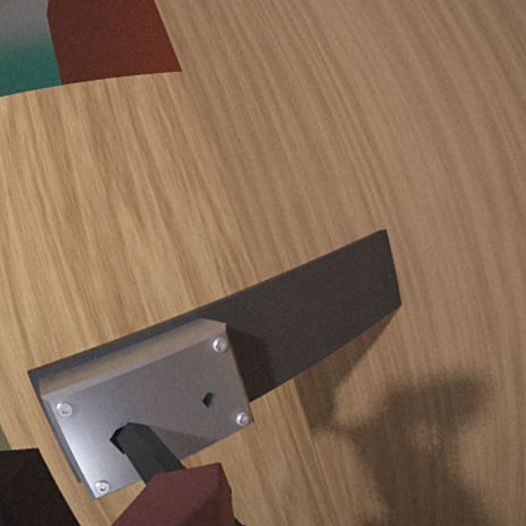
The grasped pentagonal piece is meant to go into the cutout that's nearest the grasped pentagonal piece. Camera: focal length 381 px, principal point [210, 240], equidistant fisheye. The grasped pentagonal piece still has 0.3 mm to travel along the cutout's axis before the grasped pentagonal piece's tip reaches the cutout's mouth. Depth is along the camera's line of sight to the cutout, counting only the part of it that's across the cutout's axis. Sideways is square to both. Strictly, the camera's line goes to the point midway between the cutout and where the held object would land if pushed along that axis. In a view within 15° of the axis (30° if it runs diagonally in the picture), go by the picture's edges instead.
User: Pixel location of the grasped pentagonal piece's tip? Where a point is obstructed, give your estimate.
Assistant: [133, 435]

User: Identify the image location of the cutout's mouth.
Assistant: [128, 437]

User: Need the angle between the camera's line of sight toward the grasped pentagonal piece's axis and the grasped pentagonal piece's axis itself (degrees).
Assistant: 30 degrees

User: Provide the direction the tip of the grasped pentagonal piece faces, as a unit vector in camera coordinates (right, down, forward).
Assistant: [-0.47, 0.04, 0.88]

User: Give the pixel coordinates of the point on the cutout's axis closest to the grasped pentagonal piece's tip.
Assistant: [128, 438]

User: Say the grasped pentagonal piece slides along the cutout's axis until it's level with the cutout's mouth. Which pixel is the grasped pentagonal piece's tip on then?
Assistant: [133, 435]

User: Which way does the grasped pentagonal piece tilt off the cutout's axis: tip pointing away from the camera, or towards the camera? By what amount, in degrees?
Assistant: towards, 2 degrees

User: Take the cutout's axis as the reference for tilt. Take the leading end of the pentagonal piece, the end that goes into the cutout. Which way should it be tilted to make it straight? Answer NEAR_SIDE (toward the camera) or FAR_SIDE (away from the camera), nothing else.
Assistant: FAR_SIDE

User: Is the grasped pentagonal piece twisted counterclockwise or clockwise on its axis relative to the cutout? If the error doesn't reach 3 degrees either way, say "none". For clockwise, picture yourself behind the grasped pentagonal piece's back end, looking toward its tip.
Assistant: none
